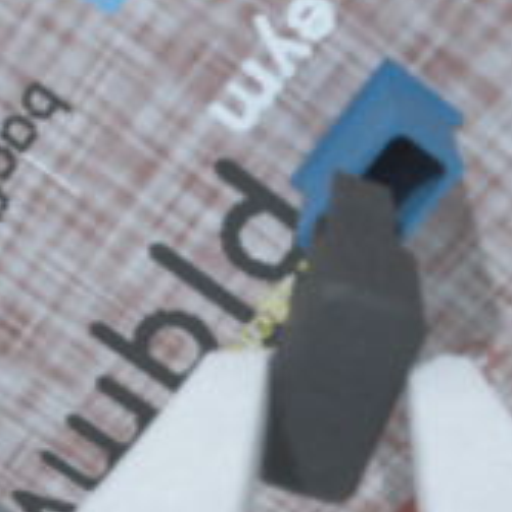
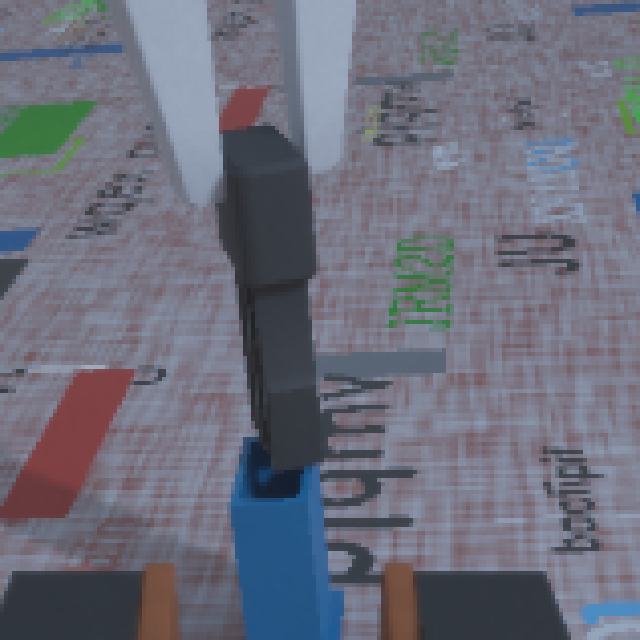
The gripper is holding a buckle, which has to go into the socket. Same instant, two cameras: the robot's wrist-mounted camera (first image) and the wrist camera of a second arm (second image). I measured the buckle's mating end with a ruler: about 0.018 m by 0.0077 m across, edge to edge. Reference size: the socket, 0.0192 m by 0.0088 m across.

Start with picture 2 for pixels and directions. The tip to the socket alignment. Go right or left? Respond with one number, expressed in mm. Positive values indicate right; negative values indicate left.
-2

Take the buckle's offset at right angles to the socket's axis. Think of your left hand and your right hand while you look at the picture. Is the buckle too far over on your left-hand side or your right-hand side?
It's too far over on the right-hand side.

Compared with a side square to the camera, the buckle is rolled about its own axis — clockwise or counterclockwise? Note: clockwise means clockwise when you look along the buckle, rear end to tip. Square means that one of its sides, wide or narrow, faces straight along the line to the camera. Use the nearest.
Counterclockwise

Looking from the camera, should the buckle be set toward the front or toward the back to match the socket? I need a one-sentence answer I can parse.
It should be set toward the front.

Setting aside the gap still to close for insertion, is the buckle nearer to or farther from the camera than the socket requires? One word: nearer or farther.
farther

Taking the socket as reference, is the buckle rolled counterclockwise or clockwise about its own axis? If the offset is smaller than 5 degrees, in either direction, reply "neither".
Counterclockwise

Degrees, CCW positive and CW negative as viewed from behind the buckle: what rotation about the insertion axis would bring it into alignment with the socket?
-17°

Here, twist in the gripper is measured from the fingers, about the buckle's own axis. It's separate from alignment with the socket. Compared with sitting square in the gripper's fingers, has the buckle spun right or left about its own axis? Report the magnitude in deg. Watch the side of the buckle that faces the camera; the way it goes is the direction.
19 degrees left

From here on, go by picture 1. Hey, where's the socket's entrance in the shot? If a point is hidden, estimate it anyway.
(379, 205)

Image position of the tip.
(341, 234)

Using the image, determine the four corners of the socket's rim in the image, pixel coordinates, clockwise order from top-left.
(398, 129), (452, 170), (361, 279), (307, 241)

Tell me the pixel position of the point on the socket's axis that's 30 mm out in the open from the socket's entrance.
(385, 294)

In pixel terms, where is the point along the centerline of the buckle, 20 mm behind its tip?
(339, 293)

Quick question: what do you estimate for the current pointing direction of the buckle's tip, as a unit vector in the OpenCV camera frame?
[0.02, -0.44, 0.90]

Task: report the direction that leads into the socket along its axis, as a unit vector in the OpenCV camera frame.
[0.02, -0.44, 0.90]

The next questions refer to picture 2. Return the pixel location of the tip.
(287, 444)

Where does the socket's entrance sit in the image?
(274, 468)

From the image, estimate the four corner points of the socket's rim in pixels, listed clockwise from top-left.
(250, 440), (307, 437), (299, 498), (238, 501)

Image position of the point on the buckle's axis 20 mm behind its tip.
(274, 322)

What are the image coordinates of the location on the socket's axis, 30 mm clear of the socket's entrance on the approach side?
(252, 277)

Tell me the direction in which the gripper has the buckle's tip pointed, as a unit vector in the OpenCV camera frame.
[0.10, 0.87, 0.48]

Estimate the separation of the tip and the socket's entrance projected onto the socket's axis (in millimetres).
1

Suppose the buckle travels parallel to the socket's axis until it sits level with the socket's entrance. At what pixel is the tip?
(288, 449)

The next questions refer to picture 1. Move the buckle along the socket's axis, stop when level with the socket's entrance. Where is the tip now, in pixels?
(341, 232)

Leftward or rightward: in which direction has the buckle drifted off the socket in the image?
Leftward
